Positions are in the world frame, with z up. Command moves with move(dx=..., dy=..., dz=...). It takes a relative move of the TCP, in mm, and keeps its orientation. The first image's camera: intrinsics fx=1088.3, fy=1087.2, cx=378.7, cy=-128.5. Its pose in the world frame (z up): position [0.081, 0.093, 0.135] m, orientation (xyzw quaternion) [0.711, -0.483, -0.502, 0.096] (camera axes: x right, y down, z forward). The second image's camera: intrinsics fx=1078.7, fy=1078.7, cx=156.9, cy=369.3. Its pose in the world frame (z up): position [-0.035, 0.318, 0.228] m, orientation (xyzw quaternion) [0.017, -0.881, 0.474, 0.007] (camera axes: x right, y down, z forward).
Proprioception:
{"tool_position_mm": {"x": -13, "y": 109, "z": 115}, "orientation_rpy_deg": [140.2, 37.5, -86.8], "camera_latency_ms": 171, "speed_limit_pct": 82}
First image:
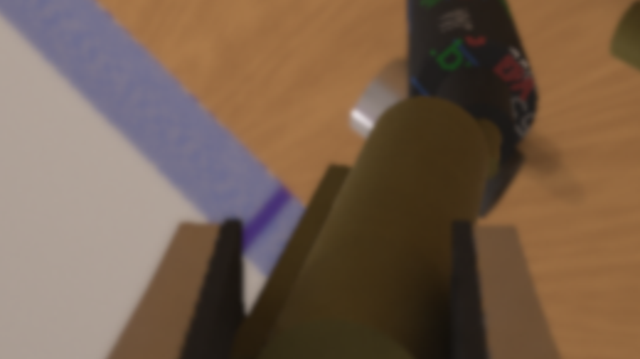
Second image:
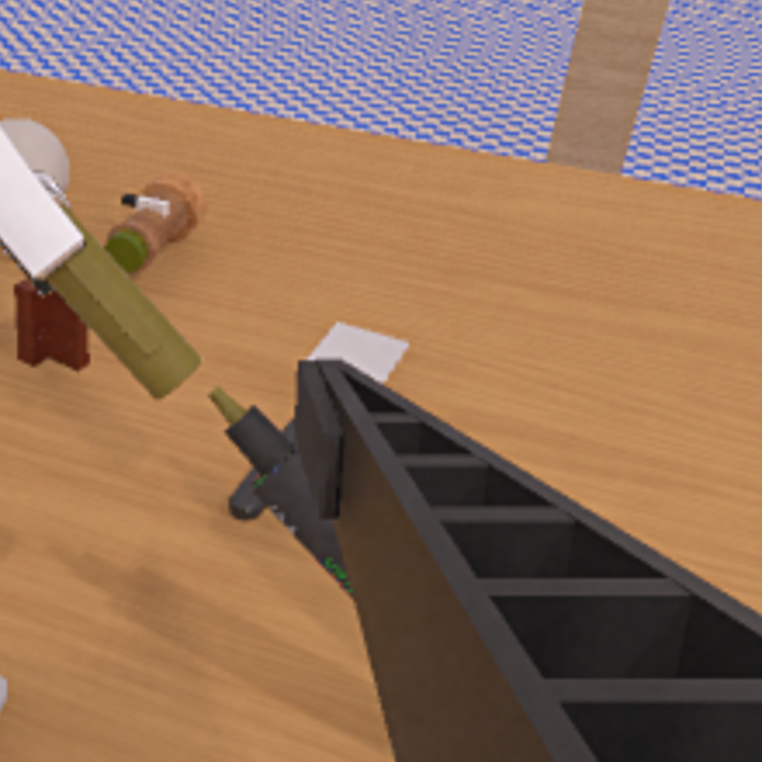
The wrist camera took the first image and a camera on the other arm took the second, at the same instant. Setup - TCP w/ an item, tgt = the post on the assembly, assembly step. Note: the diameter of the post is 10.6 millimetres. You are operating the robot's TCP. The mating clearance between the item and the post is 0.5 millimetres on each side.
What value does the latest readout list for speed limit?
82%
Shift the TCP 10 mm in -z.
move(dx=0, dy=0, dz=-10)
